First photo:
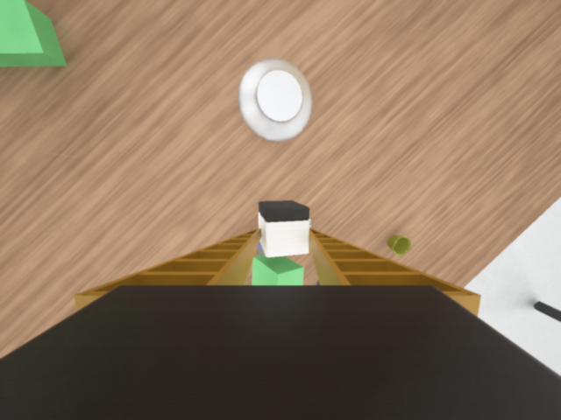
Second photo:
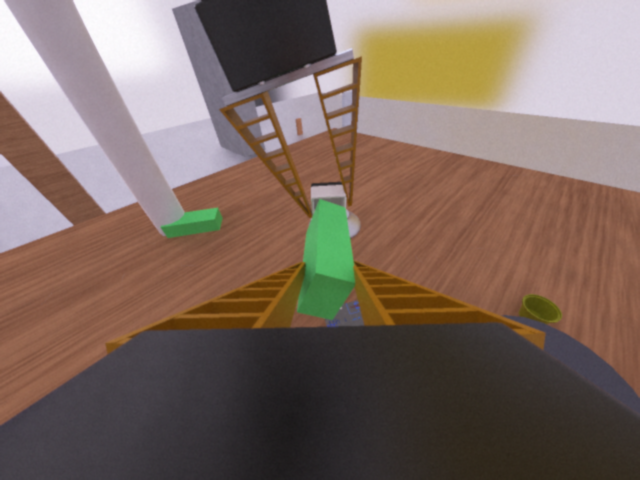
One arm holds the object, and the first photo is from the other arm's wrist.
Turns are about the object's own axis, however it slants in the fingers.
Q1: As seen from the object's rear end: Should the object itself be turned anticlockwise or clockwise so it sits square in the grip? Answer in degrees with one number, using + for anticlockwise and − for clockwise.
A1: 22

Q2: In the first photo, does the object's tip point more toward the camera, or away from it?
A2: toward
